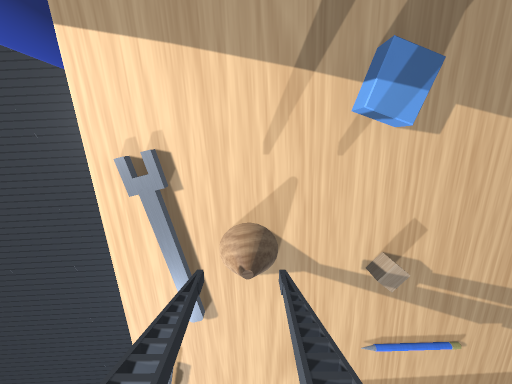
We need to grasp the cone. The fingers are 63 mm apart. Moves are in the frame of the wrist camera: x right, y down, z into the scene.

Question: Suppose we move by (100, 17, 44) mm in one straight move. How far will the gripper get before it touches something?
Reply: About 37 mm

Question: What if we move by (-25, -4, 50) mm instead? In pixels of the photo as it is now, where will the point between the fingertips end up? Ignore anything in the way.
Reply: (221, 252)

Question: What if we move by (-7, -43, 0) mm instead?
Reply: (233, 224)

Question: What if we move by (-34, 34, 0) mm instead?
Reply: (201, 315)
